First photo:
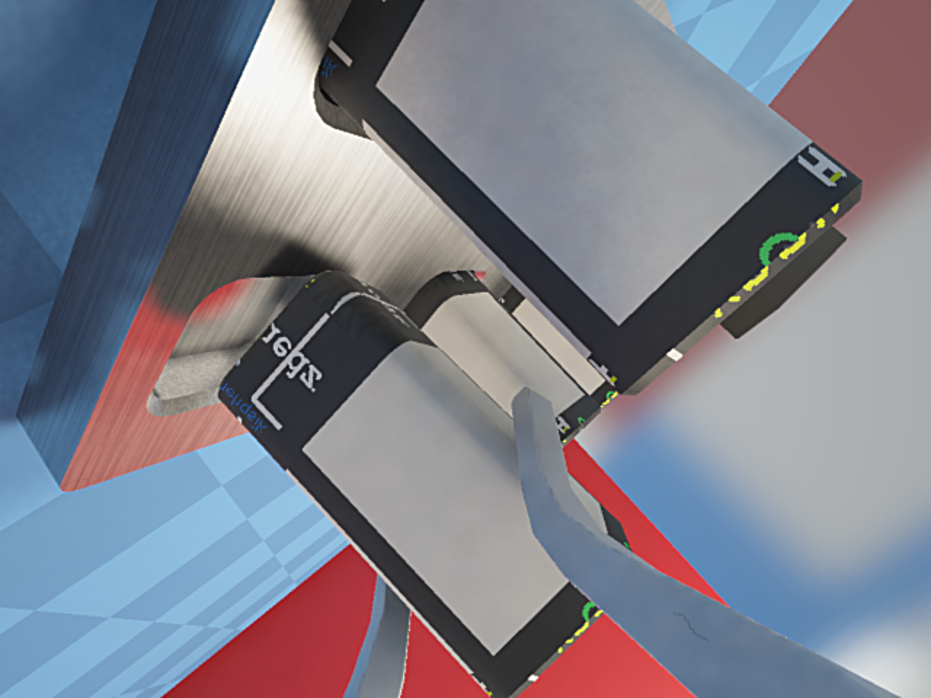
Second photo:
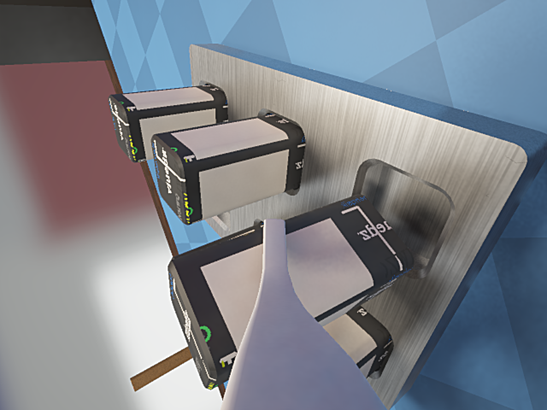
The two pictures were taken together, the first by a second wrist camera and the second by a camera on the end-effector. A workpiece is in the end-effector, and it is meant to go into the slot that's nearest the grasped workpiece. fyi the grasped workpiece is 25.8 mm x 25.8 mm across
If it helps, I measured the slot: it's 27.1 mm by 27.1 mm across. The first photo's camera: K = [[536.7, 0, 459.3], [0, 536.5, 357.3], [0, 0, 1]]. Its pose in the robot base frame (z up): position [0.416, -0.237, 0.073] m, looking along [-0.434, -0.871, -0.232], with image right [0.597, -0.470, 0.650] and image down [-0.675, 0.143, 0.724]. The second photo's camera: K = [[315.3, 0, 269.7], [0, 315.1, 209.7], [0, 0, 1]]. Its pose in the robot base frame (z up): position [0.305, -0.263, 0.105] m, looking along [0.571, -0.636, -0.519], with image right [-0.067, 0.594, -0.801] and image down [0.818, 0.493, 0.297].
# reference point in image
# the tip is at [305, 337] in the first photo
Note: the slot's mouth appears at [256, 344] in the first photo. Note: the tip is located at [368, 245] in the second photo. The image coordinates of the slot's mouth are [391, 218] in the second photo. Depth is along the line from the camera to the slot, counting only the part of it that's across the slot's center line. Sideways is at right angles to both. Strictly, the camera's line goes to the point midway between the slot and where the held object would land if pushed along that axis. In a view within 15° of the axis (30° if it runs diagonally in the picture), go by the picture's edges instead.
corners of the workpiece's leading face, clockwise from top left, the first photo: [320, 266], [379, 294], [293, 389], [210, 392]
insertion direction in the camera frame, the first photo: [-0.65, -0.72, 0.23]
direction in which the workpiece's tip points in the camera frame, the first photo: [-0.71, -0.68, 0.17]
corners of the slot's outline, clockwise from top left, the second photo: [365, 160], [452, 201], [418, 279], [348, 231]
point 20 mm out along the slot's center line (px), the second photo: [346, 242]
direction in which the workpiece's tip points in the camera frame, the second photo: [0.85, -0.28, 0.44]
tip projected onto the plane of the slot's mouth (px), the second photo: [381, 238]
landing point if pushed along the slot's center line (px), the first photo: [282, 309]
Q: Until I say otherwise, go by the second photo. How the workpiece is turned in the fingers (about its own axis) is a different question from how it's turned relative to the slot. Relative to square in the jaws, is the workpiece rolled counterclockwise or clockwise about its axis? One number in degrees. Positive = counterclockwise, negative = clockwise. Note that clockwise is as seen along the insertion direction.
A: -21
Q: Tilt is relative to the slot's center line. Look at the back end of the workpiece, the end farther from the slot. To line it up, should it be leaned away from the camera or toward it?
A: Toward it
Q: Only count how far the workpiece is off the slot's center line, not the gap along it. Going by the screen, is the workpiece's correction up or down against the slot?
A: The correction is up on the screen.
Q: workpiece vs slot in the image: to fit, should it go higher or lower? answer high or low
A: high
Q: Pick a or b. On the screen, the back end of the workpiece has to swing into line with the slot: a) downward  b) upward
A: a
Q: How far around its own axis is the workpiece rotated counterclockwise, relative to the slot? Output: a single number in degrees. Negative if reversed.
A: -21
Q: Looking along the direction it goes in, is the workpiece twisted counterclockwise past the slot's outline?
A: No.
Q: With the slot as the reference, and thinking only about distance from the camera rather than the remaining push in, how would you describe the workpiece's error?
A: Further from the camera than the target
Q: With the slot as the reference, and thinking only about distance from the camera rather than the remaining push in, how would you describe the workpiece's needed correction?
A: Closer to the camera
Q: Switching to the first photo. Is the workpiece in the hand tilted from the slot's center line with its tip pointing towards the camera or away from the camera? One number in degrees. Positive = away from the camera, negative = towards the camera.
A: -3
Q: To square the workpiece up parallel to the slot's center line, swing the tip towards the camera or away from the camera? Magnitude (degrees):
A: away, 3°
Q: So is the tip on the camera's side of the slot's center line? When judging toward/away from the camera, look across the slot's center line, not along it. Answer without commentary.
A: yes
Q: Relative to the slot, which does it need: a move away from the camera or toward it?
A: away
